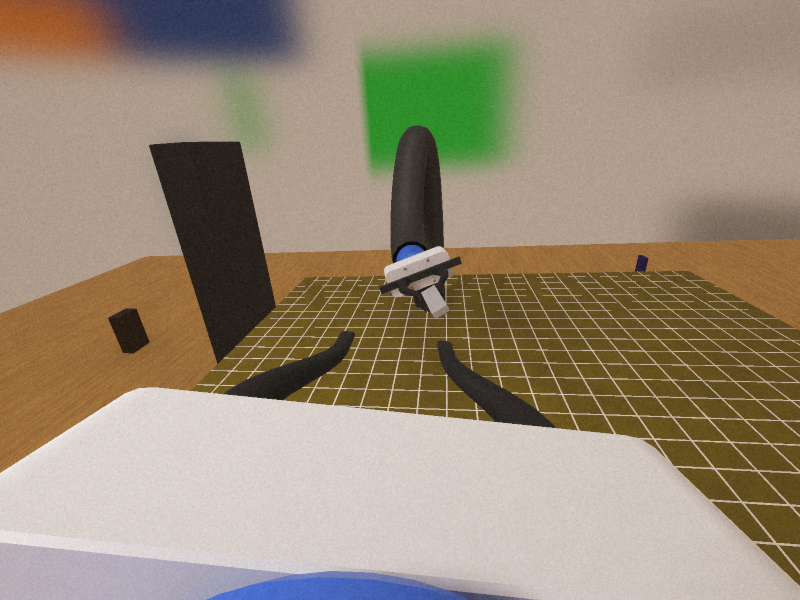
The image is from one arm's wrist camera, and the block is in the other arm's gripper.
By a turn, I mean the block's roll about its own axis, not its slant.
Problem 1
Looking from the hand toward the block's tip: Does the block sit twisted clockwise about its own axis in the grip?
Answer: Yes
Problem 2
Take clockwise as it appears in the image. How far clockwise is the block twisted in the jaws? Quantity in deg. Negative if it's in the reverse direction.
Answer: -10
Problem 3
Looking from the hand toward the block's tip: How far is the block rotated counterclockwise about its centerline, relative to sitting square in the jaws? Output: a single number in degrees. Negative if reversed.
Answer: -10
